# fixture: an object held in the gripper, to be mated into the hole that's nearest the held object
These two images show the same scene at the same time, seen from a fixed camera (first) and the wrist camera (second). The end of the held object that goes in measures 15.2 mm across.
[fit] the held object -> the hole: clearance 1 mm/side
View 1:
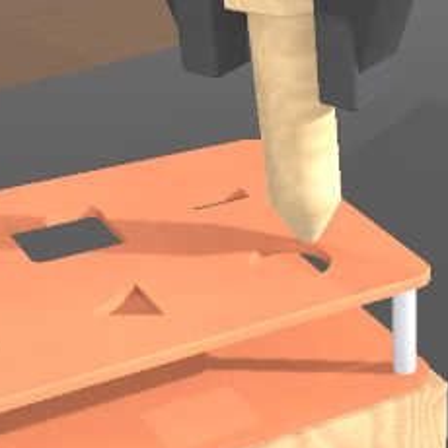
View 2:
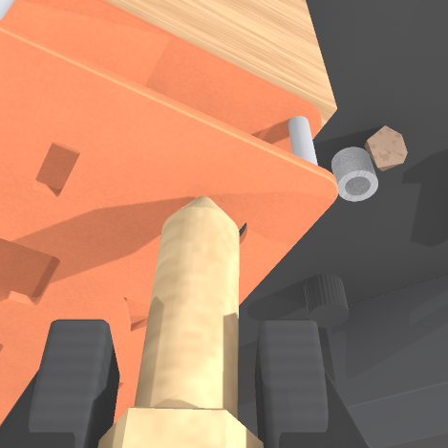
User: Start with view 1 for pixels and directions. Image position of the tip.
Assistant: (308,238)
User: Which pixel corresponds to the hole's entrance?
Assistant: (289,261)
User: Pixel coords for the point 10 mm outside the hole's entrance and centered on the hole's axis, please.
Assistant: (286,218)
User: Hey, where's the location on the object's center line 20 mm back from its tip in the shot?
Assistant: (300,149)
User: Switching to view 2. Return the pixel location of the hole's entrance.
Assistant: (208,229)
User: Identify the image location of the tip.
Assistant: (203,203)
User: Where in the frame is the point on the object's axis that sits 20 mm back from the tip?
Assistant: (196,279)
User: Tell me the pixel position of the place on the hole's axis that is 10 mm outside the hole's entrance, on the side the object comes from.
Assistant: (207,264)
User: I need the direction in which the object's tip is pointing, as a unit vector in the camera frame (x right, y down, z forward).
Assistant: [0.04, -0.64, 0.77]
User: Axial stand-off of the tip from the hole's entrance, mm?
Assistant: 1.3 mm
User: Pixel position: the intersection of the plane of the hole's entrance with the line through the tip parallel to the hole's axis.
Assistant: (203,199)
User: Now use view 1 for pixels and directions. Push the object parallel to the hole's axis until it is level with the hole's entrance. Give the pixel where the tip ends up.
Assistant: (308,243)
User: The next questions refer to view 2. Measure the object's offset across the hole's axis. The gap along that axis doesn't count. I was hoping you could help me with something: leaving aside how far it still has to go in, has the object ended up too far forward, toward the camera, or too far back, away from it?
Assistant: forward
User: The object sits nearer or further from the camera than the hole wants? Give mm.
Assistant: Nearer, 8.8 mm.
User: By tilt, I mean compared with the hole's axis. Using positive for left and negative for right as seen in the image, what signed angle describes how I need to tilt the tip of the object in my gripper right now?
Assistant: 2°
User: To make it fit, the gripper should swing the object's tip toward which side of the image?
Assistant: Left
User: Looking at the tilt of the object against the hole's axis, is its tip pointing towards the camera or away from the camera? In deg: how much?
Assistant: 0 degrees
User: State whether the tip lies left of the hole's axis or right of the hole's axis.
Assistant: left
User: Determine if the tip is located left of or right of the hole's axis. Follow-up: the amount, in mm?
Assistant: 1.2 mm left
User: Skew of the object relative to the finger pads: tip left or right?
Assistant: right
